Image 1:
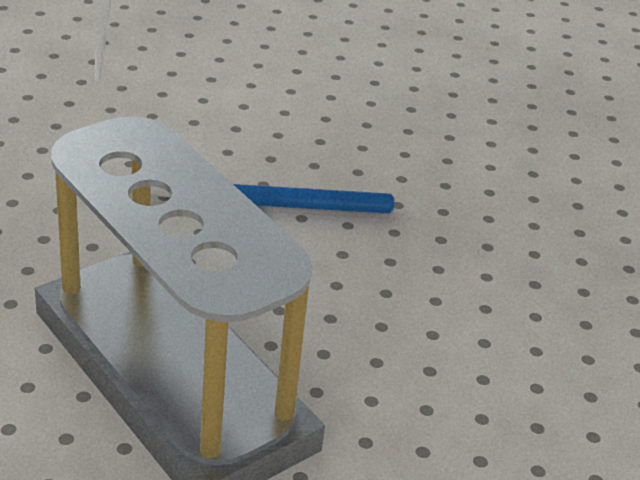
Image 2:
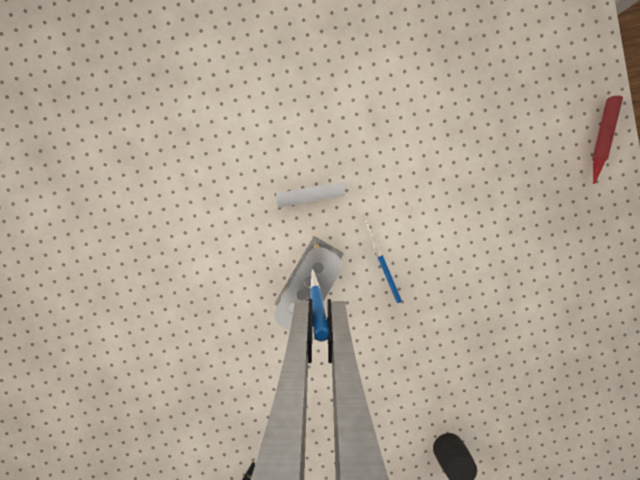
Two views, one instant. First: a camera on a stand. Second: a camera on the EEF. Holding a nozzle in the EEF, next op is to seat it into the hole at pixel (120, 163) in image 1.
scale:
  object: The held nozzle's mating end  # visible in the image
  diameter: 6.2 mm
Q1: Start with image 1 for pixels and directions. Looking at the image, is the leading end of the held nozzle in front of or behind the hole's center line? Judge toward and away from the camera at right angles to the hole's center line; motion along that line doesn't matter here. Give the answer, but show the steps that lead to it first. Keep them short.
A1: Tip at [97, 79], hole at [120, 163]
Gap along the axis ≈ 25.3 mm
Pushed straight in, it lands at [100, 169]
Its miss has a component of 5.5 px toward the viewer
Scale that way ≈ 2.38 px/mm
Offset = 5.5 / 2.38 = 2.3 mm
=> in front

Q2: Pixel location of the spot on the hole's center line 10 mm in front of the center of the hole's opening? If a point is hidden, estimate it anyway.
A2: [120, 129]

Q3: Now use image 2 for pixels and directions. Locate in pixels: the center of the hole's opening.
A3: [317, 268]

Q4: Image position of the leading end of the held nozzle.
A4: [312, 270]

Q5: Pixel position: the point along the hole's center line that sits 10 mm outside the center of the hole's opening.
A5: [318, 270]

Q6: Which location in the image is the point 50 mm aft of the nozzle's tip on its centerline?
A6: [315, 292]

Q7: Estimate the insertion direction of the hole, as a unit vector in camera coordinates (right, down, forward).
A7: [-0.02, -0.07, 1.00]

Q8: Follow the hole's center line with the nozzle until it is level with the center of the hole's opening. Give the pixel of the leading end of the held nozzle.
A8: [312, 265]

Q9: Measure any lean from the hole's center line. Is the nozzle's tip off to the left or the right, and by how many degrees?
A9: The left, 2°

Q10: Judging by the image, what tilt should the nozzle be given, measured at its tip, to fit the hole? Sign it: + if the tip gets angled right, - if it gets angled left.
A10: 2°

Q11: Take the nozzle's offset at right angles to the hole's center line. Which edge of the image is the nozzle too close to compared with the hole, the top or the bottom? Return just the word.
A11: top

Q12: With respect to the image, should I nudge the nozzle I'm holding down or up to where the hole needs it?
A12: down
